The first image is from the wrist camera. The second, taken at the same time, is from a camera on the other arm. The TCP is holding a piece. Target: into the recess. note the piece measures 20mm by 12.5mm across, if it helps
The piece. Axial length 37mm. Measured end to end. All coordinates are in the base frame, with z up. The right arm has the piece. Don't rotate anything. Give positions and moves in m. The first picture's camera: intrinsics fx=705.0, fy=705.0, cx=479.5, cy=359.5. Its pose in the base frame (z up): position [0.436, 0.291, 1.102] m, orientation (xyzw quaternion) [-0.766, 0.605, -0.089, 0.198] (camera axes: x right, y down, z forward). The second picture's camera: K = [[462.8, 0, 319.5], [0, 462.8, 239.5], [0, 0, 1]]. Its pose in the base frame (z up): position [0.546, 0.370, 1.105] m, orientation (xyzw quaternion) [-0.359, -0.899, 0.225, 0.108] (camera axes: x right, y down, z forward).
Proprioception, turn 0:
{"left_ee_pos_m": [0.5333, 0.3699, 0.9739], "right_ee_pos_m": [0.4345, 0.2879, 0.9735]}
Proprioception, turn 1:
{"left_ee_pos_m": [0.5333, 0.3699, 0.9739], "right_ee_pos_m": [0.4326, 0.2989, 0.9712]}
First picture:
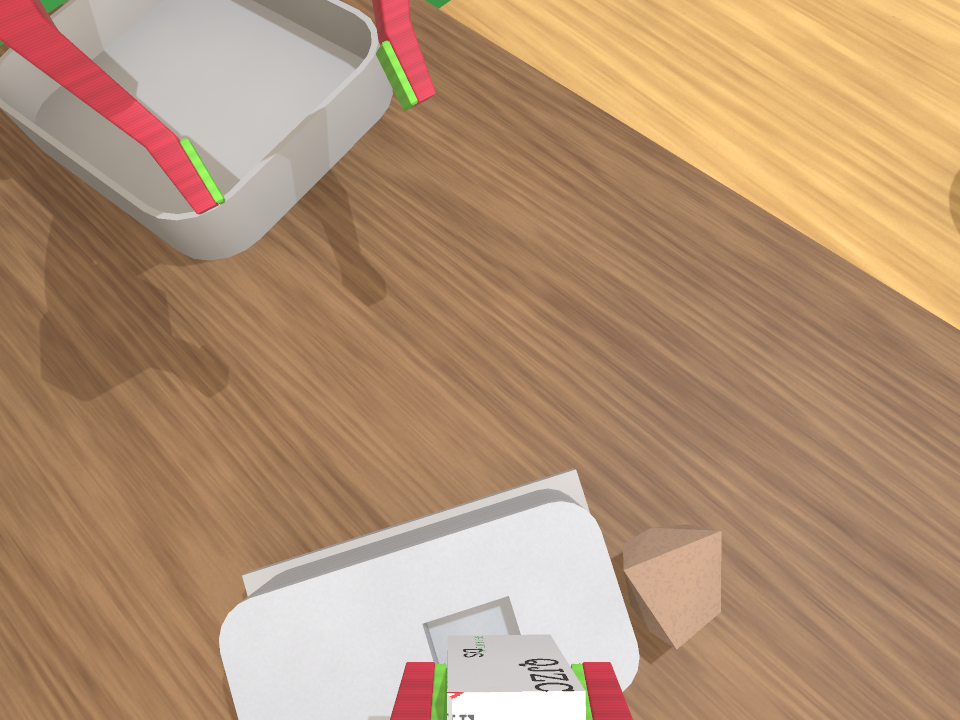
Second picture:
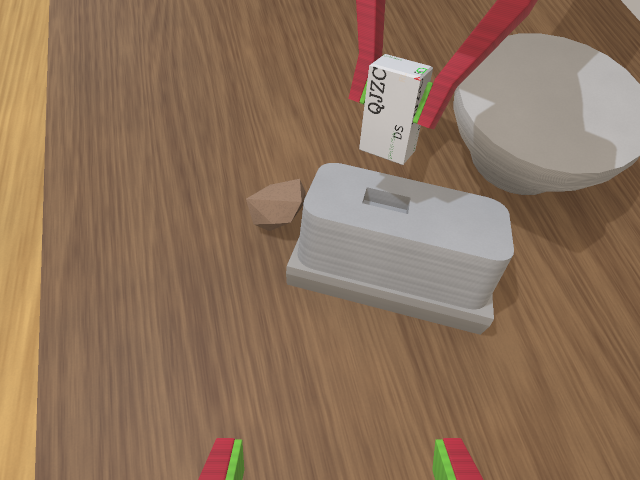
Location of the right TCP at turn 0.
[0.4345, 0.2879, 0.9735]
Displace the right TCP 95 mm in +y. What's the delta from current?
[0.0000, 0.0950, 0.0000]
